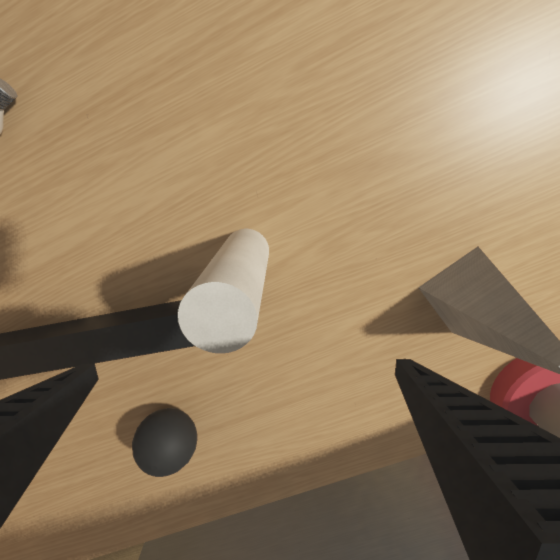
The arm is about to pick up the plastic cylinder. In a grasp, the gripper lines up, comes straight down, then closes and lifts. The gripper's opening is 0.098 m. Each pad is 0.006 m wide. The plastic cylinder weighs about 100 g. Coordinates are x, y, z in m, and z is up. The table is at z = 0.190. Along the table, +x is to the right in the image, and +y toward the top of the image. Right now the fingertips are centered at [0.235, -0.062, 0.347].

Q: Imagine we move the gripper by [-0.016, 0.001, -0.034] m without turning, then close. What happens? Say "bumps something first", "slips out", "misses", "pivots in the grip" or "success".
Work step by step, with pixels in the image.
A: Open fingertips: [101, 322] and [331, 318]
Their height above the table: 0.123 m
Way in: clear.
Between the pads: nothing. They close 0.005 m short of it.
Answer: misses

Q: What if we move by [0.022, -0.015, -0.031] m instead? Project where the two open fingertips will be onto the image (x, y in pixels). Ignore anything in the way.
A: [192, 357] and [419, 353]

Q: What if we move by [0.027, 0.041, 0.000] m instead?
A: [164, 252] and [509, 244]

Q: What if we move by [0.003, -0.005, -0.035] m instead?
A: [149, 333] and [375, 329]

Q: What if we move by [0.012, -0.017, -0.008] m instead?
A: [149, 397] and [417, 394]
